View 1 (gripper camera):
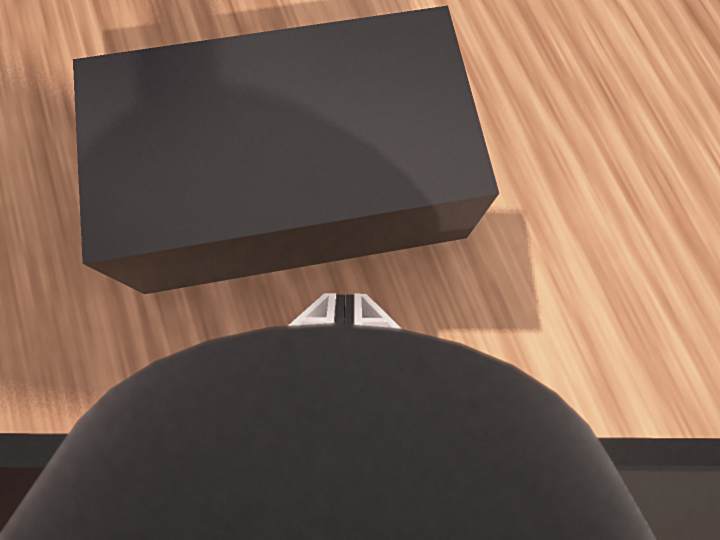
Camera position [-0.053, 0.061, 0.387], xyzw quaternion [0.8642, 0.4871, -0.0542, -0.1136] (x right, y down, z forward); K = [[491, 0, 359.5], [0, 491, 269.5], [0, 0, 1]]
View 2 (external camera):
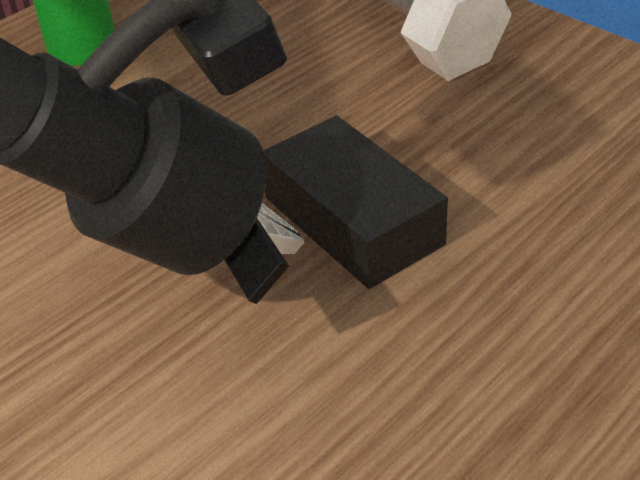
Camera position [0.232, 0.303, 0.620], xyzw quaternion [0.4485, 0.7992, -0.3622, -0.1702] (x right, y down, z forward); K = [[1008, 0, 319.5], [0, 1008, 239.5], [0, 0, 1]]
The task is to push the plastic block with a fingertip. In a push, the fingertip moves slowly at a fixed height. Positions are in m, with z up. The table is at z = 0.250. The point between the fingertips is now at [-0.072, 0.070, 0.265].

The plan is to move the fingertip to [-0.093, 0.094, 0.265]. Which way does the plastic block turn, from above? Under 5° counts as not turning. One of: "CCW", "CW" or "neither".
CCW

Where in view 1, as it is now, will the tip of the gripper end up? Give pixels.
[381, 195]

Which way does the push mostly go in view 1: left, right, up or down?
up
